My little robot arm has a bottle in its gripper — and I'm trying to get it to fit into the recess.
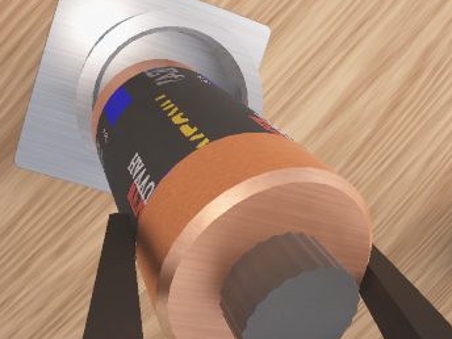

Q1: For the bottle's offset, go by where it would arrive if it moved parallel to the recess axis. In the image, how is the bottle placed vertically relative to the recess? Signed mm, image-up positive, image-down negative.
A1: -5 mm
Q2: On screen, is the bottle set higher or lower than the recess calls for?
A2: lower
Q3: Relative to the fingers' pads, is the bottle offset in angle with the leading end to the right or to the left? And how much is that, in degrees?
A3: Left, 8°
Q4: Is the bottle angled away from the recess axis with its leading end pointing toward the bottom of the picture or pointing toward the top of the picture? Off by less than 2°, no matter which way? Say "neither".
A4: Up
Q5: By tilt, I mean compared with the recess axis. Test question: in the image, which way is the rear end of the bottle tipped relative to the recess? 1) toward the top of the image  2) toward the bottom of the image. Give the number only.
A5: 2
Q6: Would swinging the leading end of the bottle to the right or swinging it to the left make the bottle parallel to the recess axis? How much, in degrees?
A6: Right, 8°
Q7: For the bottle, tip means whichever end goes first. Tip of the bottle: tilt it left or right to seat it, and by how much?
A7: Right by 8°
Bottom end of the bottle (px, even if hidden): (155, 121)
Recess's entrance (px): (171, 105)
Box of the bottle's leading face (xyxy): [96, 63, 211, 176]
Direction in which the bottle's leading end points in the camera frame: [-0.15, -0.40, 0.90]
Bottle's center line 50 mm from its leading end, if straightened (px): (175, 157)
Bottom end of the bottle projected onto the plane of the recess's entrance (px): (153, 118)
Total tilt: 10°
